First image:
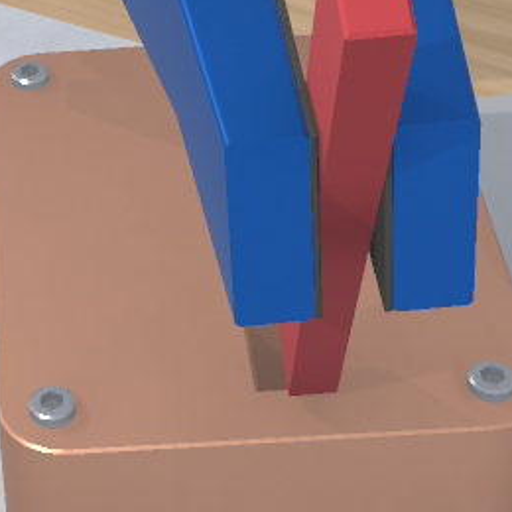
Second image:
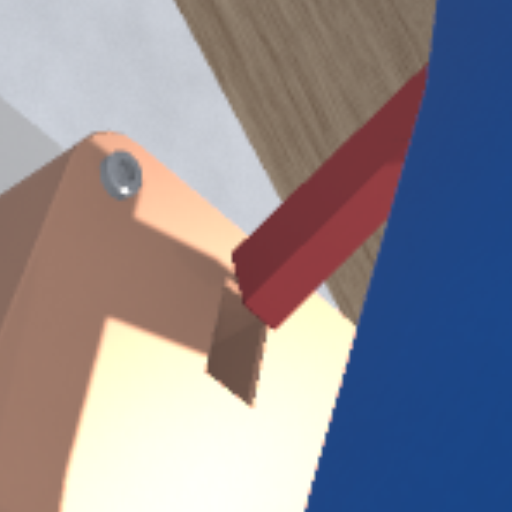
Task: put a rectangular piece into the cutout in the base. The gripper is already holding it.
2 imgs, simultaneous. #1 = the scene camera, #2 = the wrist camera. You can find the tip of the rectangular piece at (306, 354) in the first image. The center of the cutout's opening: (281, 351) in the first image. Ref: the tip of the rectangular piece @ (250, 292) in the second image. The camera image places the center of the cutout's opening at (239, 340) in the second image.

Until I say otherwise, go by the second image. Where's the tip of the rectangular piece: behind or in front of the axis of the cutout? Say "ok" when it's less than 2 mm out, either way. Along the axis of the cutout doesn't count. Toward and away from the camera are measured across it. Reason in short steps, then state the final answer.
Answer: The second image: tip at (250, 292), cutout at (239, 340)
The first image: tip at (306, 354), cutout at (281, 351)
Let g be the gap along the axis, d the offset away from the second image's camera, and s the offset downward in the second image
s ≈ -3.4 mm
In the second image it looks 2.6 mm out along the axis: 0.78 g + 0.63 d + 0.01 s = 2.6
In the first image it looks -0.1 mm out along the axis: 0.7 g - 0.62 d + 0.35 s = -0.1
Solving: g = 2.5 mm, d = 1.1 mm
Answer: ok

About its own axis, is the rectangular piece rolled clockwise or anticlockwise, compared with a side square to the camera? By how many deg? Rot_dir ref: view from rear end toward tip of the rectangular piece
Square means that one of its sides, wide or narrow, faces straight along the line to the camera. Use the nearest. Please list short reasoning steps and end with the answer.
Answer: Across its tip, its midline runs from (235, 279) to (265, 305)
Square to the camera, that would run from (235, 273) to (265, 311)
So it's rolled about 32° anticlockwise
Answer: anticlockwise, 32°

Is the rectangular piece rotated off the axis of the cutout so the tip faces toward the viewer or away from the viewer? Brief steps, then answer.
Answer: If it were straight, the rectangular piece would be seen about 52° from end-on
It's seen about 74° from end-on
Its rear end leans 74 - 52 = 22° away from the viewer, so its tip points toward the viewer
Answer: toward

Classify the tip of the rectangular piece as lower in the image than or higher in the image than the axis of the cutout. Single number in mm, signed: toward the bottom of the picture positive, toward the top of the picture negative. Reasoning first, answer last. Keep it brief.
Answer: Tip at (250, 292), cutout at (239, 340)
Gap along the axis ≈ 2.5 mm
Pushed straight in, it lands at (232, 303)
Its miss has a component of 36.2 px toward the top of the picture
Scale that way ≈ 10.68 px/mm
Offset = 36.2 / 10.68 = 3.4 mm
Answer: -3.4
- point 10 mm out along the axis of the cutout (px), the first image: (284, 278)
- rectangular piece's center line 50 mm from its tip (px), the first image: (343, 137)
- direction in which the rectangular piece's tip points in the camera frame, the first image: [0.11, 0.47, 0.88]
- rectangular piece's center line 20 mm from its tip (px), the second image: (397, 148)
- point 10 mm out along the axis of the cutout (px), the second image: (314, 297)
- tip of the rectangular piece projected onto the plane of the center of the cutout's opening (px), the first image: (305, 372)
